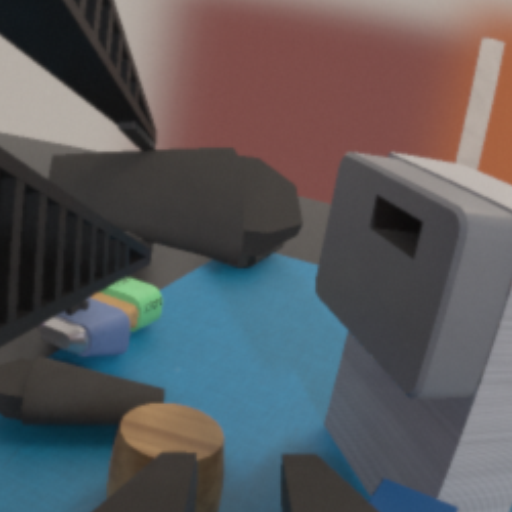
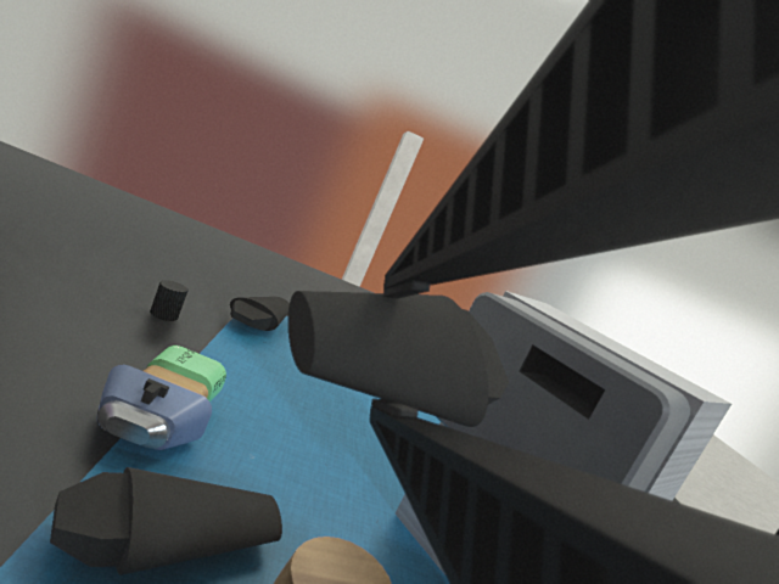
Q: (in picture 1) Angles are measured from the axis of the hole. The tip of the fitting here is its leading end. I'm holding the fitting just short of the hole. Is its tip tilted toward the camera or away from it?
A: Toward the camera.

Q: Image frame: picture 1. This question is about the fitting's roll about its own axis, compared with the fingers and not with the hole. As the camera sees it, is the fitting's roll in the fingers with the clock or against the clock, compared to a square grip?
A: against the clock

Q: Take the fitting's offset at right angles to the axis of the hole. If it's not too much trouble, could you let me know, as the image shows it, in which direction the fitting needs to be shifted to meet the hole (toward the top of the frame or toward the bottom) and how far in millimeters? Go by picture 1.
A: Toward the bottom of the frame, 1.3 mm

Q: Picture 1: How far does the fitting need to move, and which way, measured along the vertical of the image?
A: 1.3 mm toward the bottom

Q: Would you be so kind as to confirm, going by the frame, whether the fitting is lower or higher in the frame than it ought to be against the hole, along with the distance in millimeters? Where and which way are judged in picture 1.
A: Higher, 1.3 mm

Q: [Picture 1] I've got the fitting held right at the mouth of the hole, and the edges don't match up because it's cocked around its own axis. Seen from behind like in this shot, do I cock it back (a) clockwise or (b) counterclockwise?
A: b

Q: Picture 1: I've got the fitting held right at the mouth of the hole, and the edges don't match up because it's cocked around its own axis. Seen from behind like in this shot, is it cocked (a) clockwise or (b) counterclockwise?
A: a

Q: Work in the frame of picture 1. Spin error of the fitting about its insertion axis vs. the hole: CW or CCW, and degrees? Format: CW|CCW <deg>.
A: CW 32.8

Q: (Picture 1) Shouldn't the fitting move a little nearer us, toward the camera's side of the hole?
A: Yes
